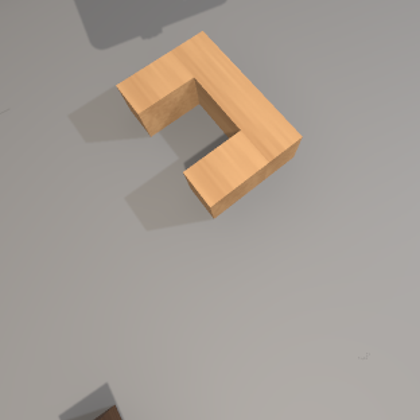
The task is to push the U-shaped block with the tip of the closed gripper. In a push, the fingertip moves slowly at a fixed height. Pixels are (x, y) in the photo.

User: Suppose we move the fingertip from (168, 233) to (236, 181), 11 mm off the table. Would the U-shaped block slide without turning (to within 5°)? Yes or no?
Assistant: No
